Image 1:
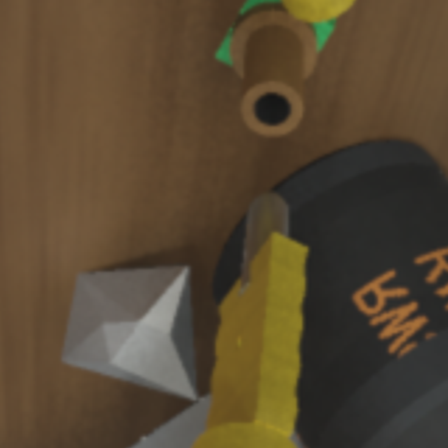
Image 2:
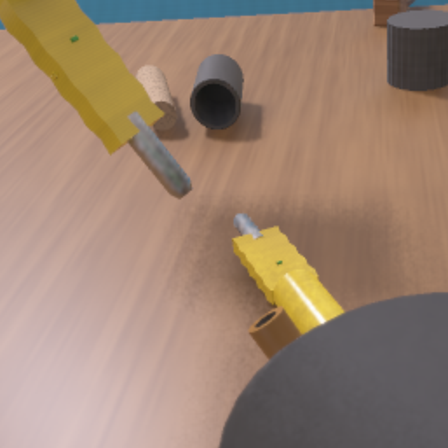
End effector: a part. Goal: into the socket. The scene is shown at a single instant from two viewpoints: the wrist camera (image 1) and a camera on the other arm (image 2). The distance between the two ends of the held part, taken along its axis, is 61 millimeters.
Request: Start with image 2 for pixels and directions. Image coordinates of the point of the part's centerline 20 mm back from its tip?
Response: (109, 98)
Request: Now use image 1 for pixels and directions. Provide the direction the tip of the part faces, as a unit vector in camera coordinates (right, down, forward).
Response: [0.05, -0.79, 0.61]
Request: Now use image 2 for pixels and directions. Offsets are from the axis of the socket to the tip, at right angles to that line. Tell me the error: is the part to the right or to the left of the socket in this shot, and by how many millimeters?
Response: To the right, 2 millimeters
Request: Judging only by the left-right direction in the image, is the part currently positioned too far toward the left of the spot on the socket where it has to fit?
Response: No
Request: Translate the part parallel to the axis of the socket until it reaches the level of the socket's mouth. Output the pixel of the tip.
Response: (269, 310)
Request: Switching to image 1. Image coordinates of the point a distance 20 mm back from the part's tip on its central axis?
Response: (258, 323)
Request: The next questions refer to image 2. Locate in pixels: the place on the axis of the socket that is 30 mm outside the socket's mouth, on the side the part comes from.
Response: (165, 182)
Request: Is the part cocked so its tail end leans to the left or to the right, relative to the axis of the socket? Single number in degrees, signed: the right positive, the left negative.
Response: -3.1
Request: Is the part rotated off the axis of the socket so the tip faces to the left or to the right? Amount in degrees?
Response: 3.1° right
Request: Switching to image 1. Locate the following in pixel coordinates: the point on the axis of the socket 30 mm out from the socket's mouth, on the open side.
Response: (268, 256)
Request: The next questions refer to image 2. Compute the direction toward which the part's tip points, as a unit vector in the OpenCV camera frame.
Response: [0.59, 0.73, 0.34]
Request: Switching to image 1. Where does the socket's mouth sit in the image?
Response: (272, 109)
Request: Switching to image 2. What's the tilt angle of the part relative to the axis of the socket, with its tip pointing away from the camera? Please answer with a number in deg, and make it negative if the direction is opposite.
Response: 1.3
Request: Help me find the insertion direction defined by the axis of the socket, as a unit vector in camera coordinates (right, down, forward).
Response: [0.55, 0.77, 0.32]
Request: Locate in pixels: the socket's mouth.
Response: (265, 319)
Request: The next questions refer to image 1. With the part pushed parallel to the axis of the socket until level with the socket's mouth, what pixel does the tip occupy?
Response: (273, 75)
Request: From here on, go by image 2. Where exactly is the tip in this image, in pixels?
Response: (186, 194)
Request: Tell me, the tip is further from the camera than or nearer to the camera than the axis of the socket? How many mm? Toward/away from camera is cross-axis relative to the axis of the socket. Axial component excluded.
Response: 5 mm further
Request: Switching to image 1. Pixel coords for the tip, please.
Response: (269, 202)
